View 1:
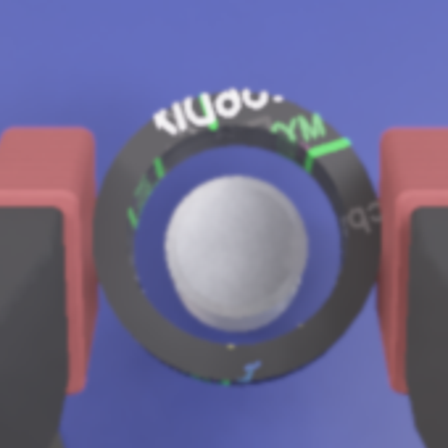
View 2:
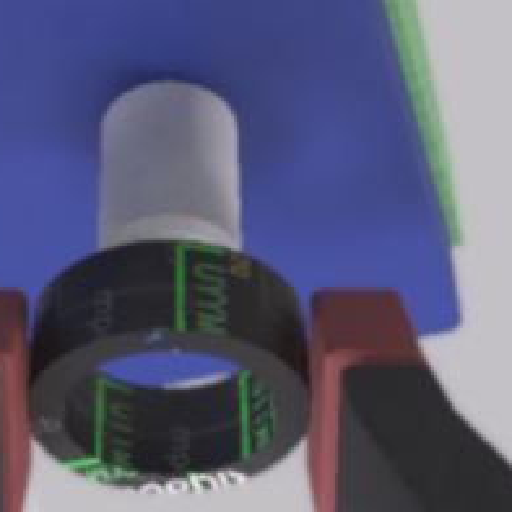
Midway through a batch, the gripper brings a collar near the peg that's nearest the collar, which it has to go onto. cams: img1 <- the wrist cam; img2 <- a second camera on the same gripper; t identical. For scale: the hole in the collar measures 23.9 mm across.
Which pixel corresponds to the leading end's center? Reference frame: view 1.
(237, 247)
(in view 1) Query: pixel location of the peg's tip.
(236, 245)
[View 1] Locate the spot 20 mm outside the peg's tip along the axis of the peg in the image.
(236, 222)
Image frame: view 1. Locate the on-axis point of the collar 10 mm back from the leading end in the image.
(237, 236)
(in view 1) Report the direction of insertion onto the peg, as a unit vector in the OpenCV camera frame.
[0.00, 0.21, 0.98]
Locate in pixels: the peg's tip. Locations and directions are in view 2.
(169, 270)
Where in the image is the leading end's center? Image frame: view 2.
(168, 326)
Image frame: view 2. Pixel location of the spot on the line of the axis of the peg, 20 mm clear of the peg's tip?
(169, 406)
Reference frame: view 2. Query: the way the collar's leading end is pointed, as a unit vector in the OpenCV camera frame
[0.00, -0.76, 0.64]
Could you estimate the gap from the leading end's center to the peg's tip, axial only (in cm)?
0.98
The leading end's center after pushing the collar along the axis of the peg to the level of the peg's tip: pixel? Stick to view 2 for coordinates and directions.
(168, 262)
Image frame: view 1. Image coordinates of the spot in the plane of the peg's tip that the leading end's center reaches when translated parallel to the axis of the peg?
(237, 257)
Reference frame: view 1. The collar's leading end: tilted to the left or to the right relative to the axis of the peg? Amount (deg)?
0 degrees
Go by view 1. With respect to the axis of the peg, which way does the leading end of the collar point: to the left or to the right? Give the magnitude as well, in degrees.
0 degrees
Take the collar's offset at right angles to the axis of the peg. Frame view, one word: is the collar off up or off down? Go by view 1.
down
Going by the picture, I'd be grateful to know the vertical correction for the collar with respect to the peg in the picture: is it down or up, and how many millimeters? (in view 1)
Up, 1.6 mm
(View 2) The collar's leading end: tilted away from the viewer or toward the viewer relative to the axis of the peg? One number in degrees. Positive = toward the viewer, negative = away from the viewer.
0
